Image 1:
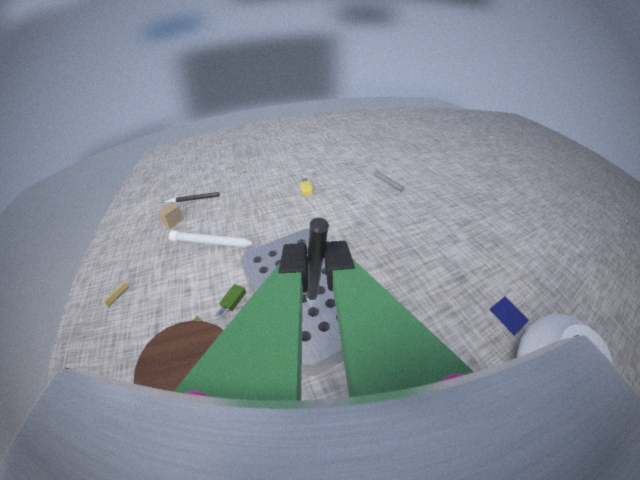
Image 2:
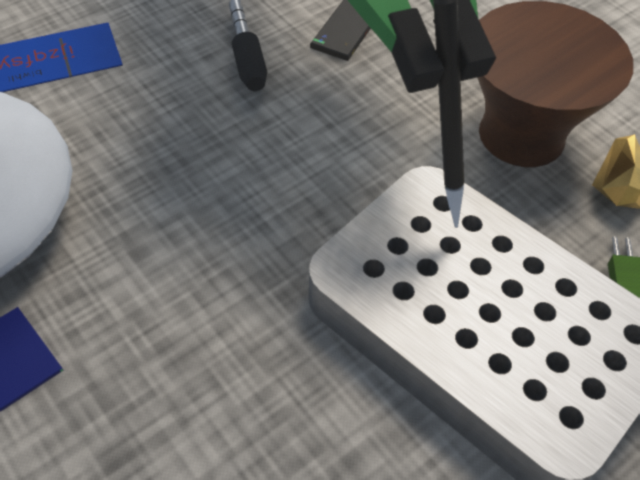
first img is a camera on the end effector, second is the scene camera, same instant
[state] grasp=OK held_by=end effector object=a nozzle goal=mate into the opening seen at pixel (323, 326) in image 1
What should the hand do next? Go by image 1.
Swing the nozzle's back end 5° left and 17° farther from the camera, pivoting on its lower end. Shift the nozzle 7 mm right and 11 mm closer to the camera. Then guide it straight in.
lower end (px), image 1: (310, 305)
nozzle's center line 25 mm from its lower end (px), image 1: (312, 290)
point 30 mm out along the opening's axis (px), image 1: (322, 297)
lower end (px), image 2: (456, 226)
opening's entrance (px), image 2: (421, 224)
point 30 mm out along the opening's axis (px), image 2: (433, 170)
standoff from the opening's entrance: 9 mm
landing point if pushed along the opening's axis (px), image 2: (452, 241)
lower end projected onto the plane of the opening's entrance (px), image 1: (311, 313)

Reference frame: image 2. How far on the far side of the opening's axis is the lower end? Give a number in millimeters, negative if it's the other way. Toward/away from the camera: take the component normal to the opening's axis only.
-4

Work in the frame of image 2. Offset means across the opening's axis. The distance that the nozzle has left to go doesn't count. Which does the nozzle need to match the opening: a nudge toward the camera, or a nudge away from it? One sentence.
It needs a nudge away from the camera.
